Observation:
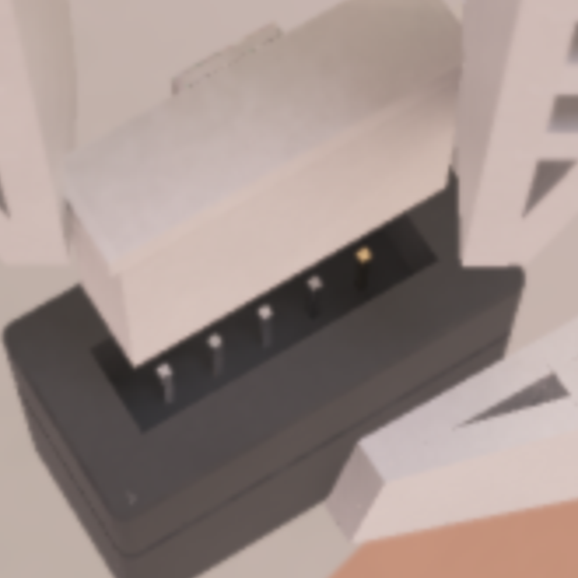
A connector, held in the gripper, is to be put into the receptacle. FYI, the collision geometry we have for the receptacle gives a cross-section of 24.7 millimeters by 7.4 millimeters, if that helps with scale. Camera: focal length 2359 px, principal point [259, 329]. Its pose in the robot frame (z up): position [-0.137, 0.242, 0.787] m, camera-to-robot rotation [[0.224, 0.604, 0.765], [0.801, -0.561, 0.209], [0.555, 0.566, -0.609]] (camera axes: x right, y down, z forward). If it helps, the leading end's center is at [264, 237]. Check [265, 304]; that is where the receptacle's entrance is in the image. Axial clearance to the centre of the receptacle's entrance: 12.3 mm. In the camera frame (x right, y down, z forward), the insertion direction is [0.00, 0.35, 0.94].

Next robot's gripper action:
It's lined up and straight, so slide it straight in.

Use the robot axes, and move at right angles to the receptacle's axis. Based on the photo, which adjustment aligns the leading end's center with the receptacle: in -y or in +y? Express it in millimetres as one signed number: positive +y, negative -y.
0.0

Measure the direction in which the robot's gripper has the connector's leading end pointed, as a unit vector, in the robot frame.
[0.93, 0.00, -0.37]

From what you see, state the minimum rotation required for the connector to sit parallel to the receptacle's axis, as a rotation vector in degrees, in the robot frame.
[0, 0, 0]

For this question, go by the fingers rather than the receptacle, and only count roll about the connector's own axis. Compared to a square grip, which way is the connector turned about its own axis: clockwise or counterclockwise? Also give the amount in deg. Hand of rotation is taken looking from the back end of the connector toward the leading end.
counterclockwise, 32°
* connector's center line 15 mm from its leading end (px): [265, 140]
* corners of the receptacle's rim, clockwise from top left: [88, 349], [383, 180], [439, 260], [142, 434]
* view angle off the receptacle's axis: 21°
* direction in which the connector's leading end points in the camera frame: [0.00, 0.35, 0.94]
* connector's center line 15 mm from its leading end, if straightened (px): [265, 140]
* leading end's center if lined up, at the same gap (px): [265, 237]
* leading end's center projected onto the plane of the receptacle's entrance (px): [264, 304]
